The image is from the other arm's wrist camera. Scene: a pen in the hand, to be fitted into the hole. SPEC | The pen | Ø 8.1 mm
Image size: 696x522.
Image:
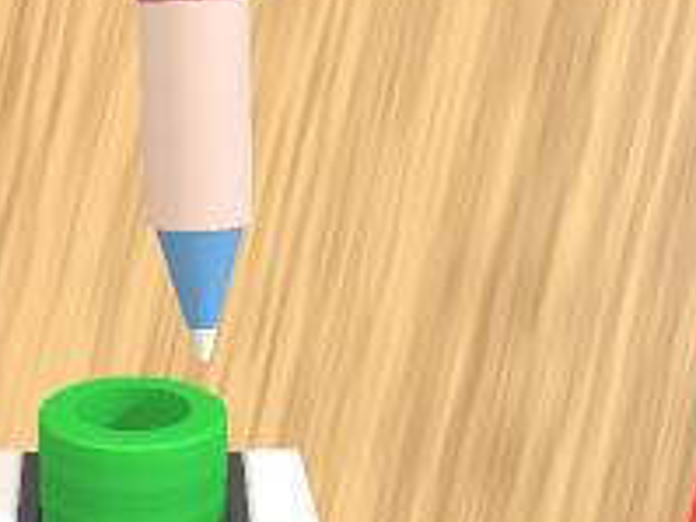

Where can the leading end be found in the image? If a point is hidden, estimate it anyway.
(203, 359)

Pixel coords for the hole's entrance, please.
(133, 408)

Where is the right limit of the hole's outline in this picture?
(192, 408)

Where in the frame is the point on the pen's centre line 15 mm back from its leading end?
(197, 165)

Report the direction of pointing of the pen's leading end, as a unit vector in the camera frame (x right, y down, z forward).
[0.05, 0.95, 0.32]

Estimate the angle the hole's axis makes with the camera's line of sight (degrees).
68

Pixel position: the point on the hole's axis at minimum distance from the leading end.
(133, 342)

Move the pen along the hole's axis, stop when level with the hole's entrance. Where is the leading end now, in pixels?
(201, 427)

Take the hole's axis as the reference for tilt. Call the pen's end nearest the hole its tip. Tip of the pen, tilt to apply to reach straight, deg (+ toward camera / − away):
-5°

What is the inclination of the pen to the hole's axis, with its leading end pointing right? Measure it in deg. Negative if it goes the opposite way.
3

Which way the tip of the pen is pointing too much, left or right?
It points too much to the right.

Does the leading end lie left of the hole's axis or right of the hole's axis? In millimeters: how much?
5.6 mm right

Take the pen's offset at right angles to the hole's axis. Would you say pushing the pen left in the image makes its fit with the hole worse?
No

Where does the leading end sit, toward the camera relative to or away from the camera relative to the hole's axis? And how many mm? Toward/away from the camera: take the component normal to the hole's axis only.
3.8 mm toward

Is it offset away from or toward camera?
Toward

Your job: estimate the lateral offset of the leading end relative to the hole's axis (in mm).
6.8
